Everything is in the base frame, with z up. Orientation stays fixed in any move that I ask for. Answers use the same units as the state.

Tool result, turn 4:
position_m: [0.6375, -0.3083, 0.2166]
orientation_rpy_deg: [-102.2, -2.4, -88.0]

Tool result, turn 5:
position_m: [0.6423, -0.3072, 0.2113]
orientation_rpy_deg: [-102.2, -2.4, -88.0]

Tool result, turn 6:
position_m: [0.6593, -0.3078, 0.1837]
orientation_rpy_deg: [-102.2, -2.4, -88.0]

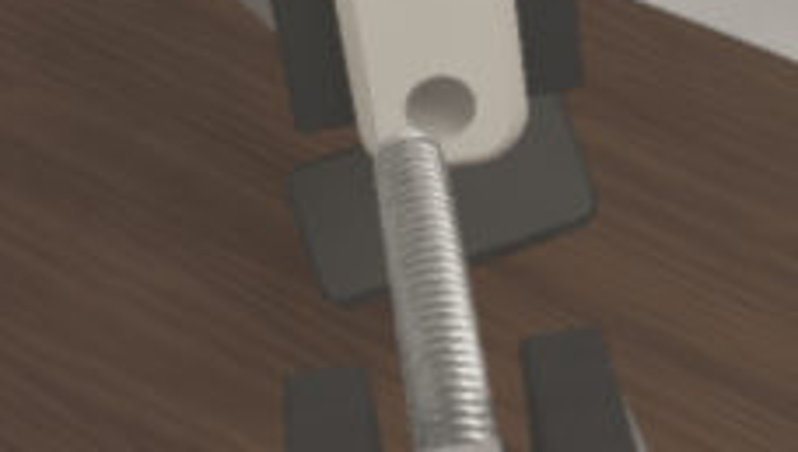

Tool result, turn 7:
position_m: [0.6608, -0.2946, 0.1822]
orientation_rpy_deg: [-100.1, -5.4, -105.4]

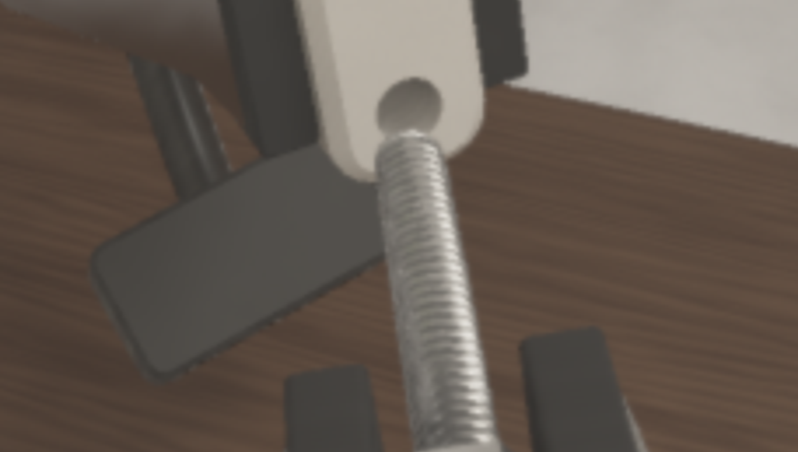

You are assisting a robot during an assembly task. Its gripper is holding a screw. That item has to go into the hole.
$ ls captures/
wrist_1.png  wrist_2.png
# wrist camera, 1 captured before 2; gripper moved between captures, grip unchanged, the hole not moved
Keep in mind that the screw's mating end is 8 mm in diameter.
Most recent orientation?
[-100.1, -5.4, -105.4]
